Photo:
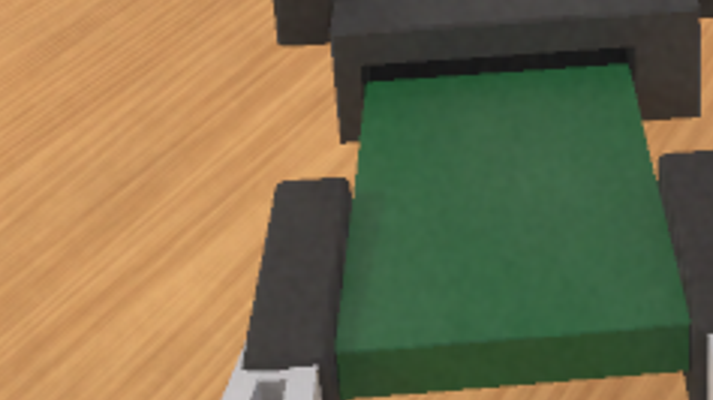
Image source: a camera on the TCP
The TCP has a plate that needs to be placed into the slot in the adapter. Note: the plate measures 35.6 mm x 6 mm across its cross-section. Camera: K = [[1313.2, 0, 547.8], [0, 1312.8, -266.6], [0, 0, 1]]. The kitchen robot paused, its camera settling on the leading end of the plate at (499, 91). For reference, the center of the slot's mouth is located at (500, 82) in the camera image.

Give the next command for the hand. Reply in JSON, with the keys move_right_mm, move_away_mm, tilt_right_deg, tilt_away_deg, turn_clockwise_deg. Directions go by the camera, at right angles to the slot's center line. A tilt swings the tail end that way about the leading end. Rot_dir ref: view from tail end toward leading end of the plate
{"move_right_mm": 0.2, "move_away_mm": 0.0, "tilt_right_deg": 0, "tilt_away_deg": 0, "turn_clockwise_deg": 0}
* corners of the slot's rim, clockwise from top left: (360, 65), (635, 46), (636, 98), (365, 118)
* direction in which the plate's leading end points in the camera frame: [-0.07, -0.29, 0.96]
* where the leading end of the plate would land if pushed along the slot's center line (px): (498, 82)
